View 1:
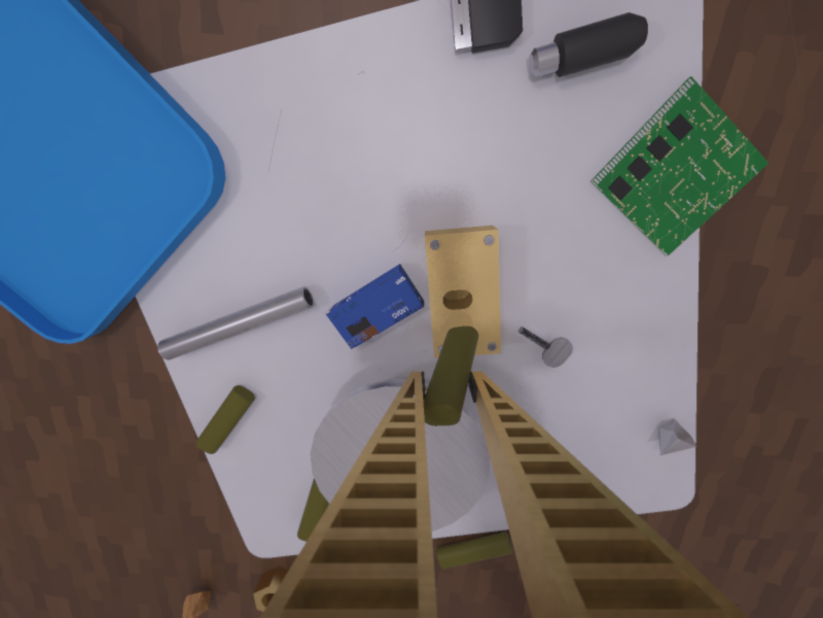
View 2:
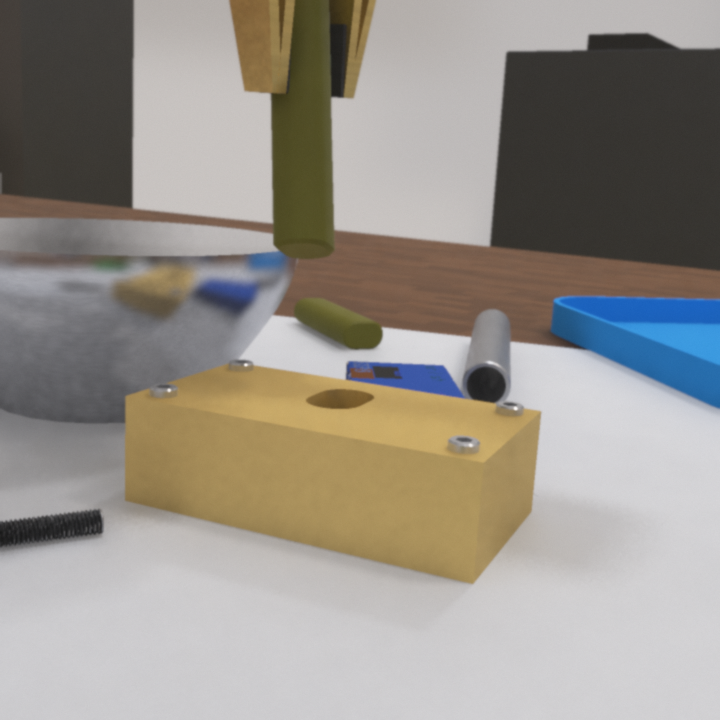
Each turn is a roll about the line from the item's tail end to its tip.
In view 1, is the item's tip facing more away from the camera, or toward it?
Away
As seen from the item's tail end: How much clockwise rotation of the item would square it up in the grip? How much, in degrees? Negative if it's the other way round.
20
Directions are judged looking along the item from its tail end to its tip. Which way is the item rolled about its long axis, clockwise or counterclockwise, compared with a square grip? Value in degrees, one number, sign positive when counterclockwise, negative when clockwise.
20
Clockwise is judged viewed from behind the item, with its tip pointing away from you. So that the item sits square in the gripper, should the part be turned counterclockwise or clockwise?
Clockwise
